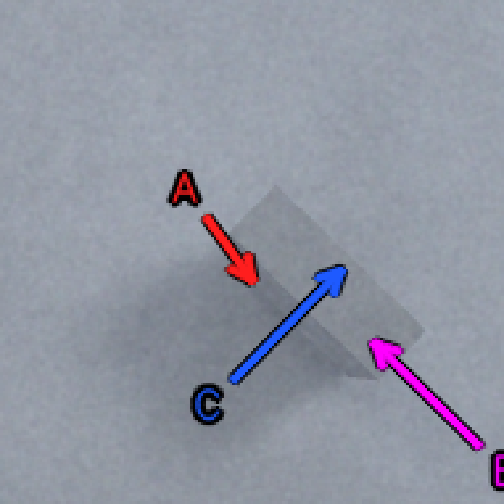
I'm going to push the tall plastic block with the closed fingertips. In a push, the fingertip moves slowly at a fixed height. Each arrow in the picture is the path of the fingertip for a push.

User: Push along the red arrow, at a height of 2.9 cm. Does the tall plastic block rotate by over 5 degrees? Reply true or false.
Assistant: true

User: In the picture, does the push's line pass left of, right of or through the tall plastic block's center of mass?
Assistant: Left of it

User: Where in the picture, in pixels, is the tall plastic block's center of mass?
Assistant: (316, 291)

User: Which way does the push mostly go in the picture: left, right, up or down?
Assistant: down

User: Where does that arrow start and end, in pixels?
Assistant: From (207, 218) to (251, 279)
